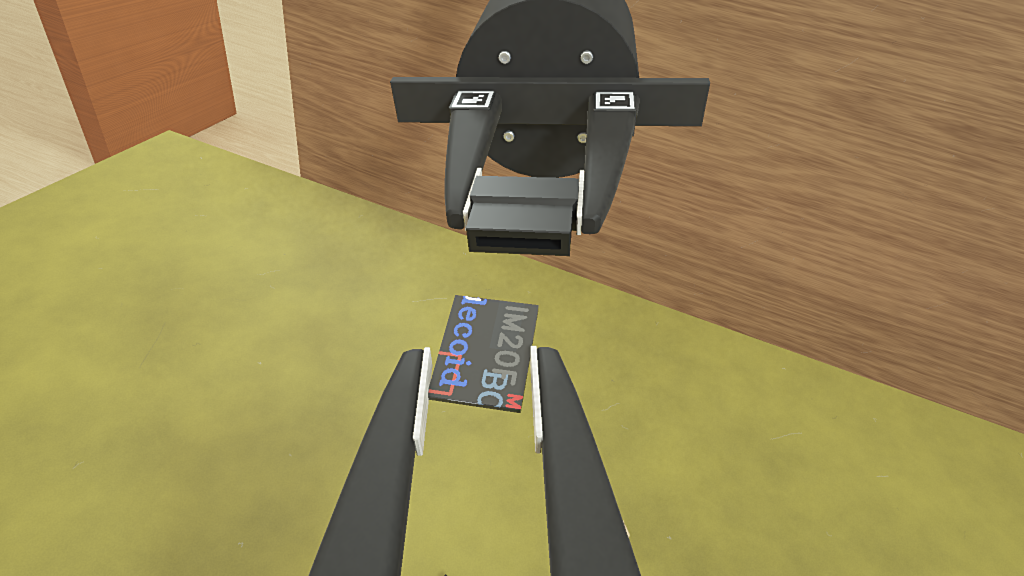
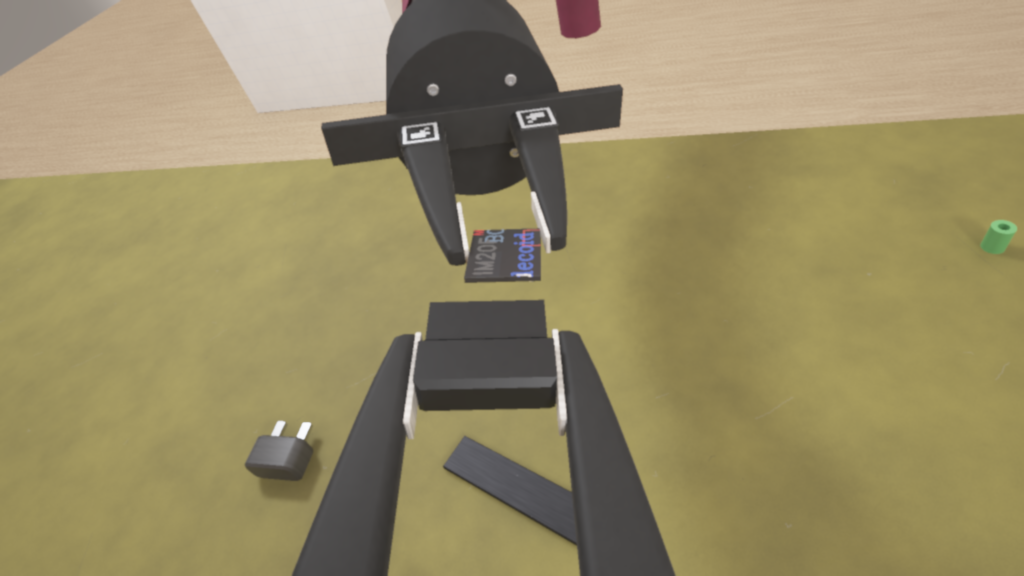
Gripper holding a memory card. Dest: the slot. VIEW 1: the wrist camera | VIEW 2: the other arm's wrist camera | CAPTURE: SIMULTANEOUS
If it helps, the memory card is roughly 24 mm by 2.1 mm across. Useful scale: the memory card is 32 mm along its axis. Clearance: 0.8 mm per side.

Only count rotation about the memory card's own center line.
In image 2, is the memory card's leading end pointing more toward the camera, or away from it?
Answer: Toward
